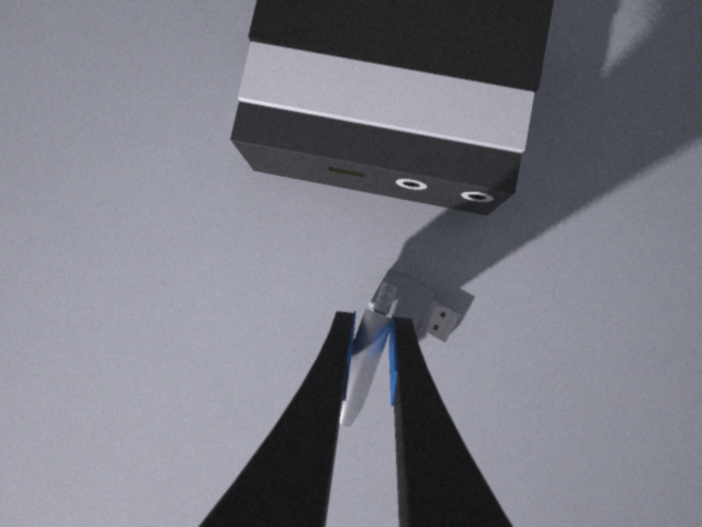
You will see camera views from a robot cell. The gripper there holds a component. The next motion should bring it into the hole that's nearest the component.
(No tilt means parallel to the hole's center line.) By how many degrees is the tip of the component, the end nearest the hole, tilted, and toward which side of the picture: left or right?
9° to the right
